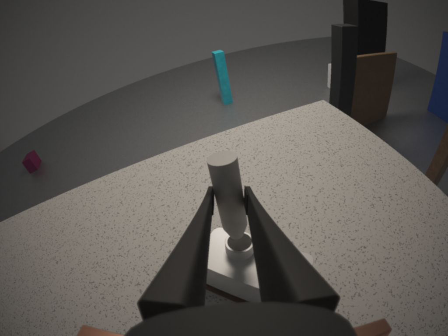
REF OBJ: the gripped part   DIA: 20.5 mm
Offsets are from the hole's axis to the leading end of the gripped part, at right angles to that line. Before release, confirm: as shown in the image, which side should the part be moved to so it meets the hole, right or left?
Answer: Right
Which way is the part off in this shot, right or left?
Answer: It's off to the left.
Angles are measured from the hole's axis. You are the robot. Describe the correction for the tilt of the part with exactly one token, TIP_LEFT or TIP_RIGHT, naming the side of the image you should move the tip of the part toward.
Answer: TIP_LEFT
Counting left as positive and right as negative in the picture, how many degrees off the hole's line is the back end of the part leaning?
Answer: 6°
